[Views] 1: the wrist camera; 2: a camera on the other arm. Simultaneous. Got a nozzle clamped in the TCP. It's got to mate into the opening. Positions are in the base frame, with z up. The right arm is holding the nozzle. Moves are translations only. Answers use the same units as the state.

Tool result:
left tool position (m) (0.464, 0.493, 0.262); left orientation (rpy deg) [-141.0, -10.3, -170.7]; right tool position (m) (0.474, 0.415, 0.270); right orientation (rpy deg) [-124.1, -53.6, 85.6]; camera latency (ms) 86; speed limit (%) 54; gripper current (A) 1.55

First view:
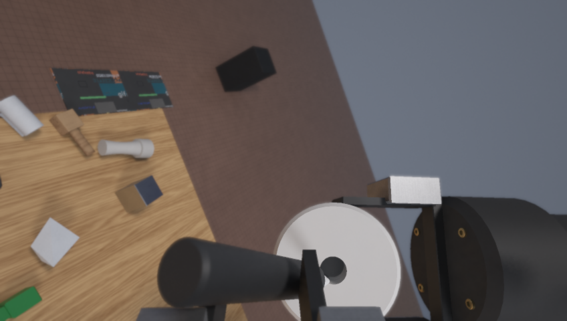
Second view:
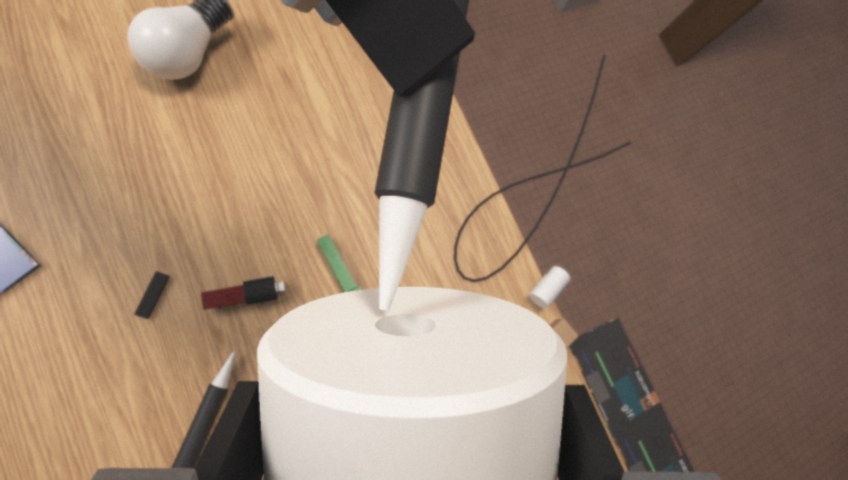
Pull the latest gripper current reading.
1.55 A
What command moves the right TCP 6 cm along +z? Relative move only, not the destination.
(0.000, 0.000, 0.060)
